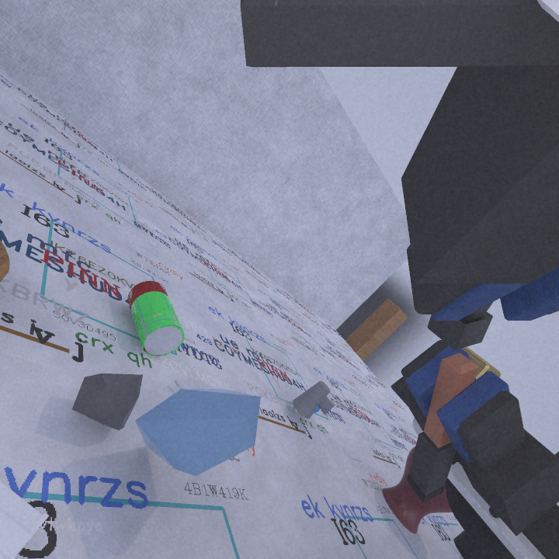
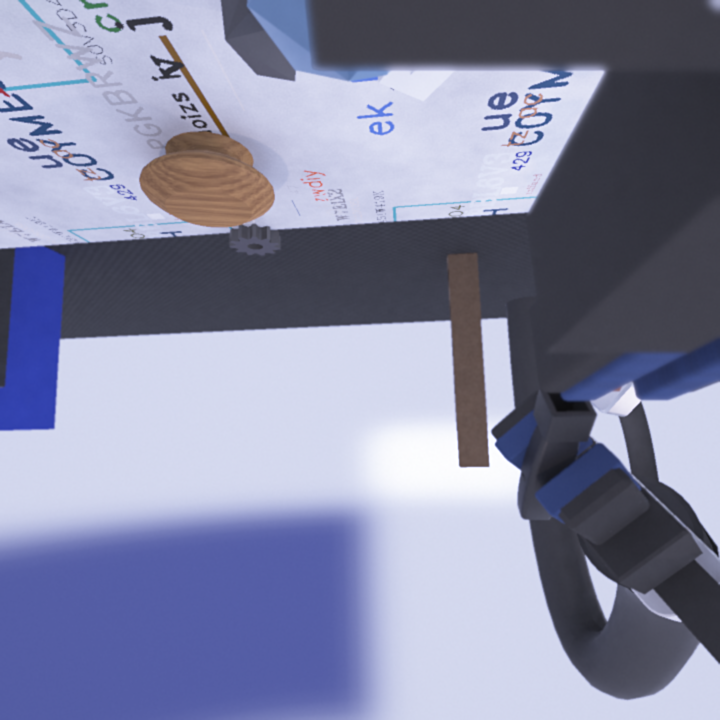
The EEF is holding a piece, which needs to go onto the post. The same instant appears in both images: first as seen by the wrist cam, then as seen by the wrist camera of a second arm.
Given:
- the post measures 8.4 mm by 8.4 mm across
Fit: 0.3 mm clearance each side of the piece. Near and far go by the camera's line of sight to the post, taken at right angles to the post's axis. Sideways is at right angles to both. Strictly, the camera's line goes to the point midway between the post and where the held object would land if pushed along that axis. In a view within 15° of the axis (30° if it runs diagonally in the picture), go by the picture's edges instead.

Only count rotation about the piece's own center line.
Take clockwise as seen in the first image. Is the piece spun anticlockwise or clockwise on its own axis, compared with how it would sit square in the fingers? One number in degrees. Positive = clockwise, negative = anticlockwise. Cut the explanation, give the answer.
-23.2
